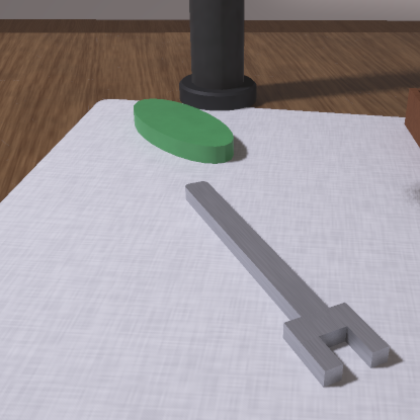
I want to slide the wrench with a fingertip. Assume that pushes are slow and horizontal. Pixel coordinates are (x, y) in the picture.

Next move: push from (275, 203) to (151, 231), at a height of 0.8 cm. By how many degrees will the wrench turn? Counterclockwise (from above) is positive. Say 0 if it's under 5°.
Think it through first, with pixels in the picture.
In the picture, it goes mostly left.
The center of mass is at (267, 267).
The push's line passes above the center of mass.
Pushing left, above the center of mass, turns it counterclockwise.
Answer: 29
